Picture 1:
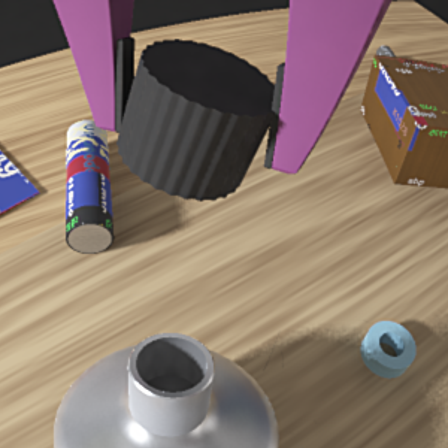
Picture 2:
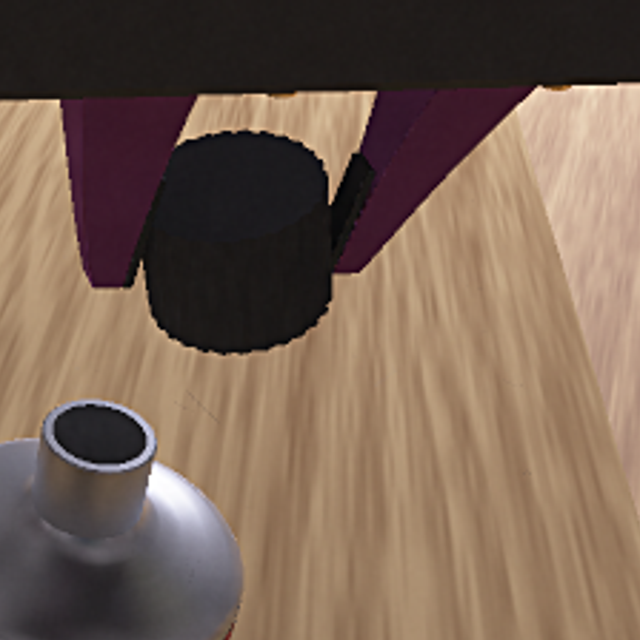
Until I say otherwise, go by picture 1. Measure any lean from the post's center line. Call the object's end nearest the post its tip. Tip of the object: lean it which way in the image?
Right

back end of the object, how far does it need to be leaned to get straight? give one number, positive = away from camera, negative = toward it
+8°

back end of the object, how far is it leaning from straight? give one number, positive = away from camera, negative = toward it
-8°

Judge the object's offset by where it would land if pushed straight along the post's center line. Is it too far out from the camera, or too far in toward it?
Too far out from the camera, 19.7 mm.

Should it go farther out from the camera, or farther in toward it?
Farther in toward the camera, 19.7 mm.
